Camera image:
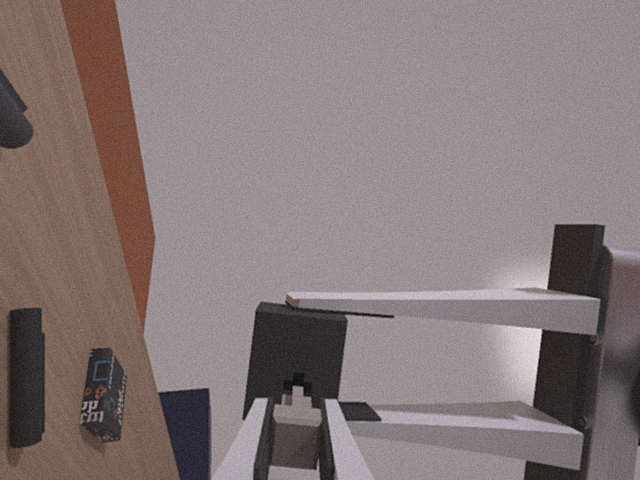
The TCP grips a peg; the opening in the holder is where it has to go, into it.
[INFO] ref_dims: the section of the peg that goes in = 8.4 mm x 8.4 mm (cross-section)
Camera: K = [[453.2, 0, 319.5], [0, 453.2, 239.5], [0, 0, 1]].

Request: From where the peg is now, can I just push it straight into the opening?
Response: Yes. It's lined up and straight, so guide it straight in.

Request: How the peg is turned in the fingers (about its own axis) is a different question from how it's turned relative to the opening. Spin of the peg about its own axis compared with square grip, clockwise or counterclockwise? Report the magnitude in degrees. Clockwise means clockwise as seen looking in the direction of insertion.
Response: clockwise, 5°
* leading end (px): (296, 400)
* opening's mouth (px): (297, 386)
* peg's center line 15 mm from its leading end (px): (295, 421)
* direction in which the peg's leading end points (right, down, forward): [-0.04, -0.01, 1.00]
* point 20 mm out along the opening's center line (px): (296, 410)
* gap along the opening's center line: 11.9 mm
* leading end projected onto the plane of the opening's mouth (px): (296, 387)
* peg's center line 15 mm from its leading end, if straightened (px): (295, 421)
